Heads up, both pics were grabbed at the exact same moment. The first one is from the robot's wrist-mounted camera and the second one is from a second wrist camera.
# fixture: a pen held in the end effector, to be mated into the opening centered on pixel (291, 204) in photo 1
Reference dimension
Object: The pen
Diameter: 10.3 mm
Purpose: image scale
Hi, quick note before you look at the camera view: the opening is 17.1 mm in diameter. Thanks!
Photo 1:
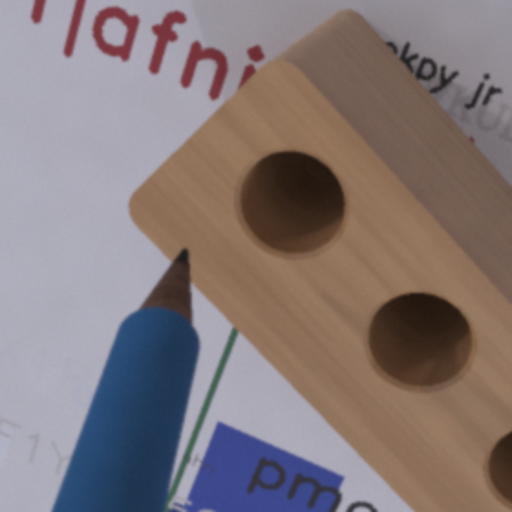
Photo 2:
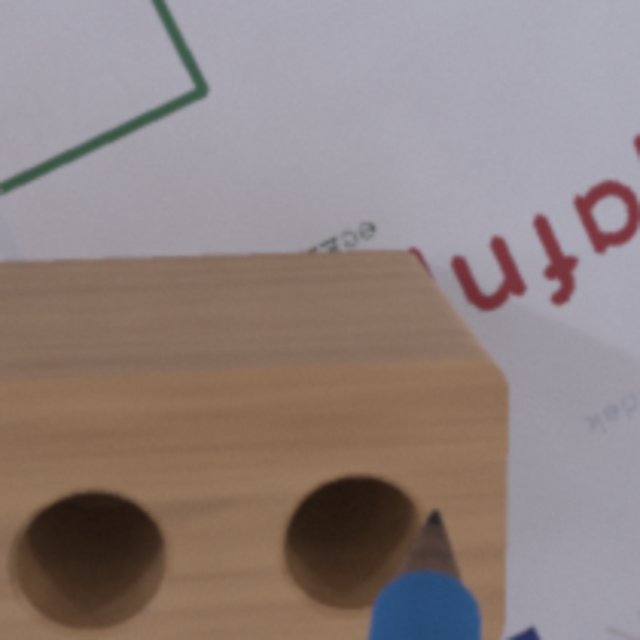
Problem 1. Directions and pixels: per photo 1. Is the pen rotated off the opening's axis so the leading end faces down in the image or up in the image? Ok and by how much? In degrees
Up, 7 deg
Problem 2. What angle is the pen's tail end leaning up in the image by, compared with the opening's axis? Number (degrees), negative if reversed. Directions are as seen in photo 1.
-7
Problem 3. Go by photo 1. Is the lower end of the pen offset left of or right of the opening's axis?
Left
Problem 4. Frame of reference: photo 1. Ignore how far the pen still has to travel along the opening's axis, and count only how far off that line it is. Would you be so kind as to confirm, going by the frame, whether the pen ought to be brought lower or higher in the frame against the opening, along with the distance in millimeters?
Higher, 2.3 mm
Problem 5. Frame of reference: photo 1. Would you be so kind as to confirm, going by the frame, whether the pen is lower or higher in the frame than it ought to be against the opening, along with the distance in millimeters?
Lower, 2.3 mm
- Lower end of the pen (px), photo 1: [185, 251]
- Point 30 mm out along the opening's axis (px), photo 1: [240, 276]
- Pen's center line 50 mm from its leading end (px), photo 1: [116, 485]
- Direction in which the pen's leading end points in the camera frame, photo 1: [0.02, -0.50, 0.86]
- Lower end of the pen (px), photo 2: [435, 513]
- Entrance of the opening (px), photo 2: [355, 546]
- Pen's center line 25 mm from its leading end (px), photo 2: [425, 624]
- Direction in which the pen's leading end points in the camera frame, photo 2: [0.00, -0.25, 0.97]
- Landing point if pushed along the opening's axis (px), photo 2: [410, 461]
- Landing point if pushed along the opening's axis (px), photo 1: [218, 214]
